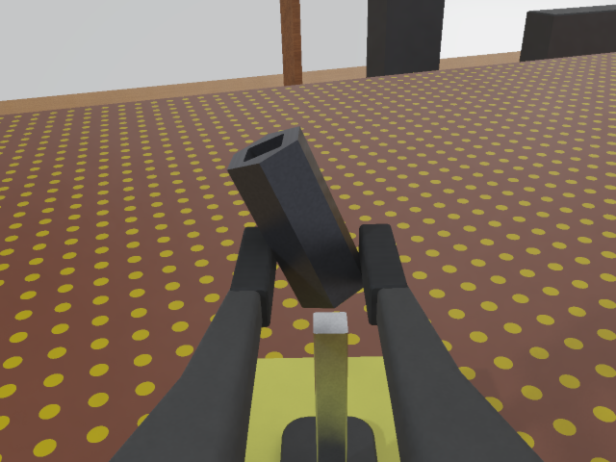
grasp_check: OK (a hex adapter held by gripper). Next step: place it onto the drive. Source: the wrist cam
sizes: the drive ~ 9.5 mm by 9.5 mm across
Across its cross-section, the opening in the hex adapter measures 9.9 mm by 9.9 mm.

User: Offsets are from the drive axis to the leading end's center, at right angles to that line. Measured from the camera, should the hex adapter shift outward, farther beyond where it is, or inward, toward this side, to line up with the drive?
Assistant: Inward
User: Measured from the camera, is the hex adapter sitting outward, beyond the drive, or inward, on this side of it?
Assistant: Outward
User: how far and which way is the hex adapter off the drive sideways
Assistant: 1 mm right
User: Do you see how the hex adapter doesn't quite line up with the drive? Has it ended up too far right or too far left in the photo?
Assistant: It's ended up too far right.
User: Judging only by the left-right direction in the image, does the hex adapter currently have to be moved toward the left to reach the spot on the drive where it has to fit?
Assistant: Yes
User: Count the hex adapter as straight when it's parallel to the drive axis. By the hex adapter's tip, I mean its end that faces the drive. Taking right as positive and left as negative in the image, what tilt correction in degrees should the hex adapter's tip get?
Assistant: -23°
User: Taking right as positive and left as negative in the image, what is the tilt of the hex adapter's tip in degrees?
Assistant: 23°
